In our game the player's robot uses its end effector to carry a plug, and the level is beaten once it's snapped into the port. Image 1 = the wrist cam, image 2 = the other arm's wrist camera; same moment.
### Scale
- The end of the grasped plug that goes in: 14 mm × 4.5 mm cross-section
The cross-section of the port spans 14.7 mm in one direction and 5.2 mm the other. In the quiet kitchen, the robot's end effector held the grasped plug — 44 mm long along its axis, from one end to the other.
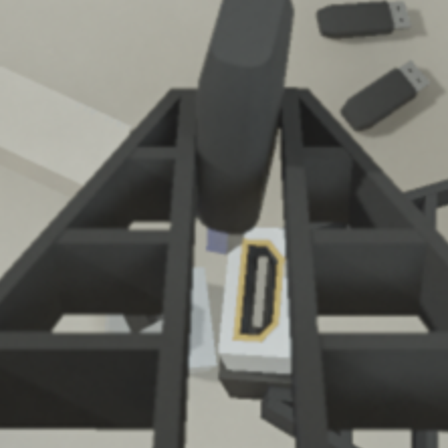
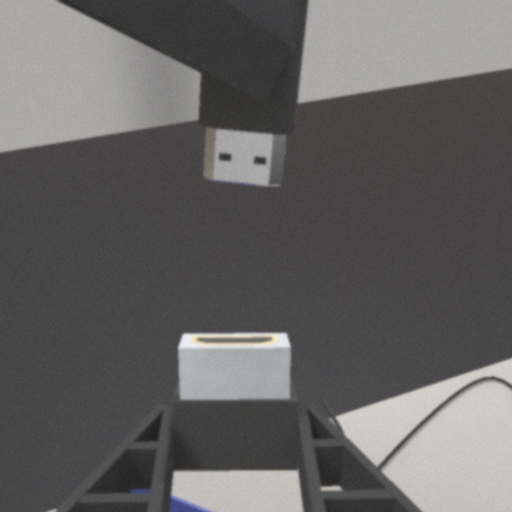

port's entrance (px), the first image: [259, 289]
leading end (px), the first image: [234, 208]
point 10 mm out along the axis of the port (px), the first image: [251, 268]
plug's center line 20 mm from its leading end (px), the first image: [240, 133]
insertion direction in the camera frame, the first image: [0.15, 0.51, 0.85]
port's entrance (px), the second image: [234, 340]
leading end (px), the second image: [242, 181]
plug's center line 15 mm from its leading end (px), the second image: [249, 91]
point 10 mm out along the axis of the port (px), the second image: [234, 288]
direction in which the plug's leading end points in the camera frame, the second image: [-0.08, 0.90, 0.43]
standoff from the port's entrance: 29.4 mm
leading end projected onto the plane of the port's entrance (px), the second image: [243, 340]
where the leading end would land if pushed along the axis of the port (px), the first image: [260, 279]
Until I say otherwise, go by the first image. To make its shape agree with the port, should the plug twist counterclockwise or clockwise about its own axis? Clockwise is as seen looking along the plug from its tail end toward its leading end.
counterclockwise
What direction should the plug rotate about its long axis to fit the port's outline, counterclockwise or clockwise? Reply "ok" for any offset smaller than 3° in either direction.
counterclockwise
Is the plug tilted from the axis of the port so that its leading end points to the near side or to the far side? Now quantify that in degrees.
1° to the near side
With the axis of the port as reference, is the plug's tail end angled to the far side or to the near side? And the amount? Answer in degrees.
1° to the far side
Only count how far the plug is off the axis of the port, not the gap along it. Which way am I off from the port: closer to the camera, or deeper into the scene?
Deeper into the scene.
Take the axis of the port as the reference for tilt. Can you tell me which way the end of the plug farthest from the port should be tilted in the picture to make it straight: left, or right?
Left
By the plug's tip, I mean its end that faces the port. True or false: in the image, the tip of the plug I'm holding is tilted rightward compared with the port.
False
